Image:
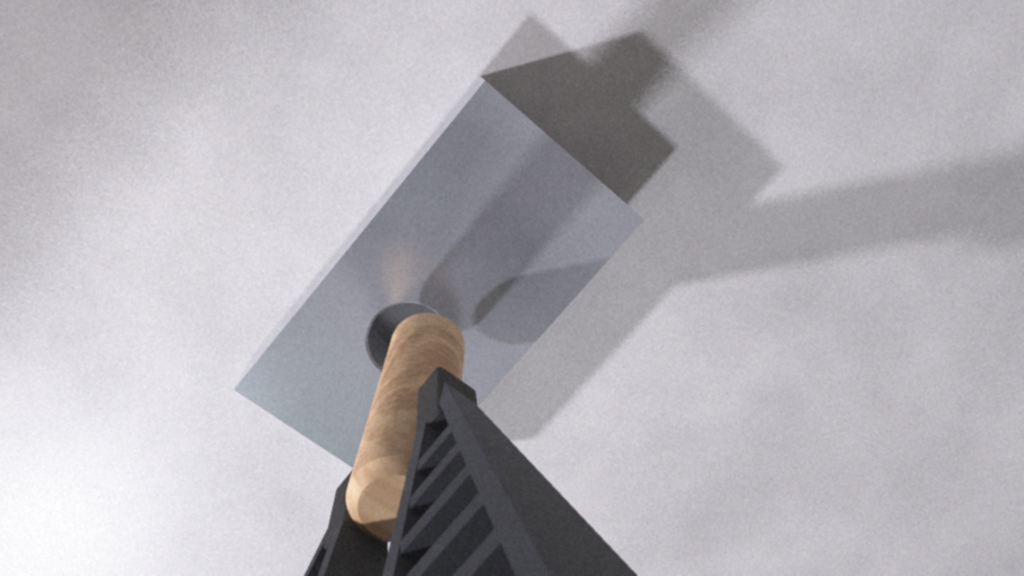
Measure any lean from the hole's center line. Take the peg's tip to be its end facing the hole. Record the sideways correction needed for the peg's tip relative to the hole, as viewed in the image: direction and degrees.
Left, 5°
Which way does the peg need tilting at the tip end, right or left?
Left
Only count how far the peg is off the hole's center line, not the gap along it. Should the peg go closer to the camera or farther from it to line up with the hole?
Farther
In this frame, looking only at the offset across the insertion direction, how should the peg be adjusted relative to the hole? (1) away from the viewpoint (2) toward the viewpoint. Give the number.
1
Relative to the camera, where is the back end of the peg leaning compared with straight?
Away from the camera
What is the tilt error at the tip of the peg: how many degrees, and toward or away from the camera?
4° toward the camera
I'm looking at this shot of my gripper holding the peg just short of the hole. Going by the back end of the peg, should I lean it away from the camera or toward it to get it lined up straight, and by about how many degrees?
Toward the camera, 4°
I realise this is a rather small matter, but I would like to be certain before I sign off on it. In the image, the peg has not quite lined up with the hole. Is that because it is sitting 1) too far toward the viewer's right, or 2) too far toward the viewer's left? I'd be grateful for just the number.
1
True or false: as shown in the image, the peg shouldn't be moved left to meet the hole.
False
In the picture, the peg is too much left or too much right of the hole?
Too much right
